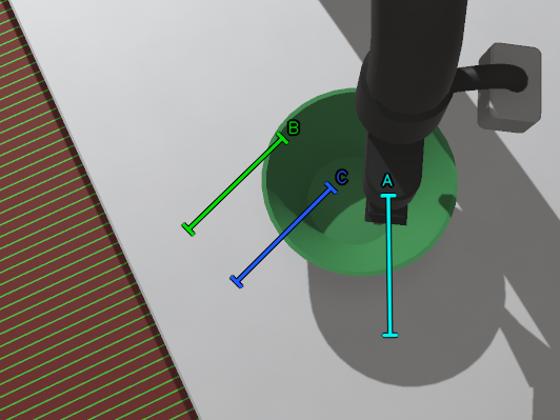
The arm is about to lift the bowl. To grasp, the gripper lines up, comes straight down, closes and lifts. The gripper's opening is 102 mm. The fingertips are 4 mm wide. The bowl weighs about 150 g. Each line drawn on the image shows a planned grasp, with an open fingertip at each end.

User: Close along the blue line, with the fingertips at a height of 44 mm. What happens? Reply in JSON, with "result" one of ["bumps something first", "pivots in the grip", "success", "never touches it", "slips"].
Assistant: {"result": "pivots in the grip"}
